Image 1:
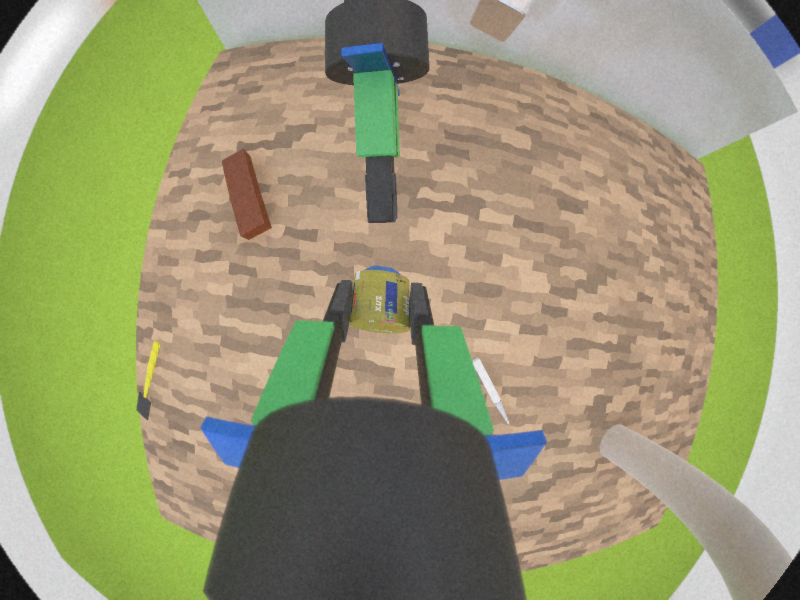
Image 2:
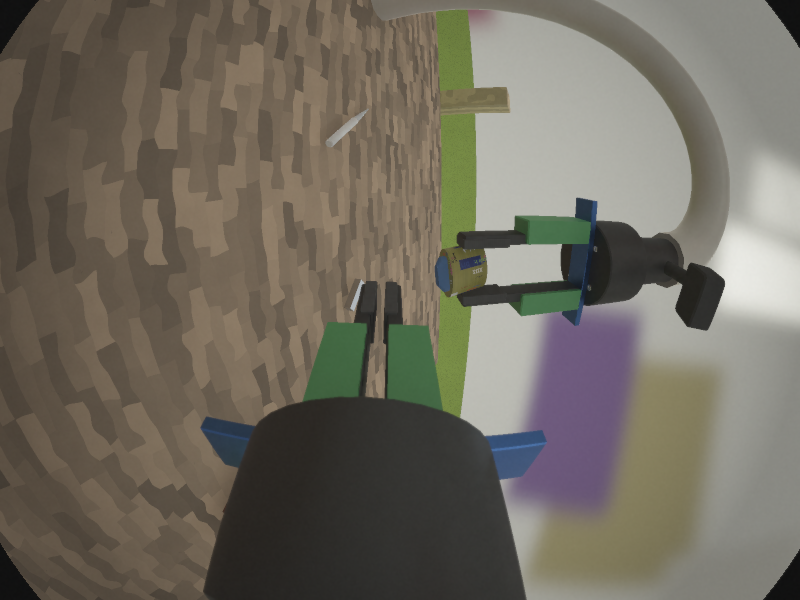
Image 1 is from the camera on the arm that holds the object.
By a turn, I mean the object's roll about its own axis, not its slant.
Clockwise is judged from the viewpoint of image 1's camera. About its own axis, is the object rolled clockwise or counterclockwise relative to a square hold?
clockwise

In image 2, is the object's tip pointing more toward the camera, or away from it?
toward

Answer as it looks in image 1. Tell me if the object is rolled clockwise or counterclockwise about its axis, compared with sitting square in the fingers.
clockwise

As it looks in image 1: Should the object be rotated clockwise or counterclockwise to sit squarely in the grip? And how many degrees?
counterclockwise, 9 degrees
